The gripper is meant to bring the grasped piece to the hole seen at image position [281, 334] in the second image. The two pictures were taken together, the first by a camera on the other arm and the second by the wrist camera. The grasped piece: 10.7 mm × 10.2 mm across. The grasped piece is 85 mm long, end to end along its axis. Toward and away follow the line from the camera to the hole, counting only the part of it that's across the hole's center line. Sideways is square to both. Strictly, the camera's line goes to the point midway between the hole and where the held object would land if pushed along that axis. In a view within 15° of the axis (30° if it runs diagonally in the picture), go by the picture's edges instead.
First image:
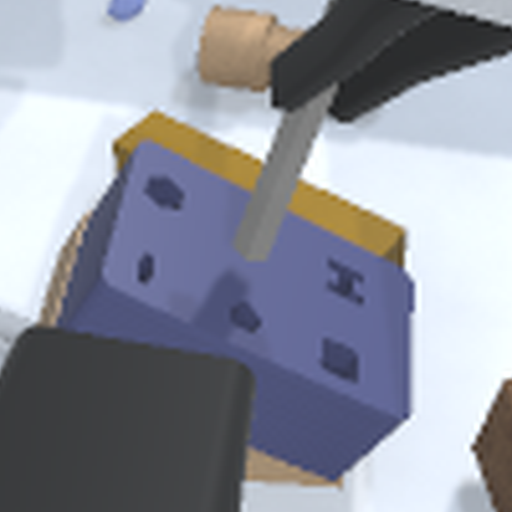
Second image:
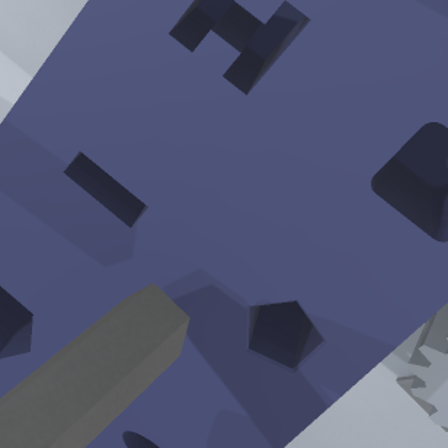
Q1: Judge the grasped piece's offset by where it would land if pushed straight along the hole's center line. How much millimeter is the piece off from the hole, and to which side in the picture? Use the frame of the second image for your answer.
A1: 17 mm to the left
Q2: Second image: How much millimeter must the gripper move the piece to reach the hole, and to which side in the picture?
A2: 17 mm to the right
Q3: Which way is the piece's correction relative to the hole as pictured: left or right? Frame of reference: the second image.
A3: Right
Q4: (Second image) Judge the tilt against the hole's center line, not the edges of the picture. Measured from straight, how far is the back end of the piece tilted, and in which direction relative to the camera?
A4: 6°, away from the camera
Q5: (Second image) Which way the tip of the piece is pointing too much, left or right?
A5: It points too much to the right.
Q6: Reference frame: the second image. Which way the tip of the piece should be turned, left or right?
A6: It should be turned to the left.
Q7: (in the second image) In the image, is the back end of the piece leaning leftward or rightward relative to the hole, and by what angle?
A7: Leftward, 17°
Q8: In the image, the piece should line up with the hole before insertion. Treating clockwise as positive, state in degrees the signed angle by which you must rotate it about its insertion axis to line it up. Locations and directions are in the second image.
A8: +23°
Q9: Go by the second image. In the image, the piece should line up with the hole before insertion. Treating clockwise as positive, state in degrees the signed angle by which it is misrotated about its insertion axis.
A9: -23°
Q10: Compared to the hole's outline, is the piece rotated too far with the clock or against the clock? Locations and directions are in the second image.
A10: against
